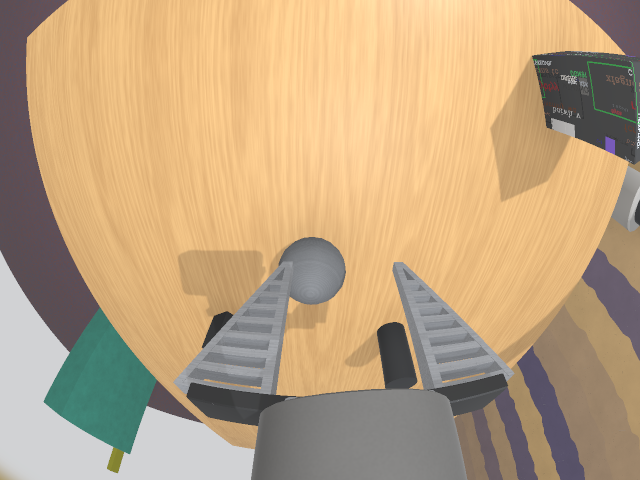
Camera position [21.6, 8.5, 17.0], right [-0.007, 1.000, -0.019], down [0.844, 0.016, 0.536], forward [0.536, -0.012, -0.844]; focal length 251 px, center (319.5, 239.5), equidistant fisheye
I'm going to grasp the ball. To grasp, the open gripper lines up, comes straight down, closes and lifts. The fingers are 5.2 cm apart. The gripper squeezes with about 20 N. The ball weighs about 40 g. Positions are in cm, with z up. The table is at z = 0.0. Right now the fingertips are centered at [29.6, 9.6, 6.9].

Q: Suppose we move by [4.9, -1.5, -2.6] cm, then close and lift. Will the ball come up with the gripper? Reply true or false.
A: false

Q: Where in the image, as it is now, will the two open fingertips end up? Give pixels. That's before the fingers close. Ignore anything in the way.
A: [280, 296] and [352, 297]

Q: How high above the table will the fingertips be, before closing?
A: 4.3 cm

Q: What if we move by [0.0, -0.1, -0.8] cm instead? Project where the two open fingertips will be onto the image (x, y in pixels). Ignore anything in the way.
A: [292, 255] and [387, 256]

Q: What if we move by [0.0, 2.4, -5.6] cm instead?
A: [336, 216] and [407, 217]

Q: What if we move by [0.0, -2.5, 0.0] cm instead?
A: [246, 264] and [345, 265]

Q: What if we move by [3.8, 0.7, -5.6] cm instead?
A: [312, 260] and [377, 260]
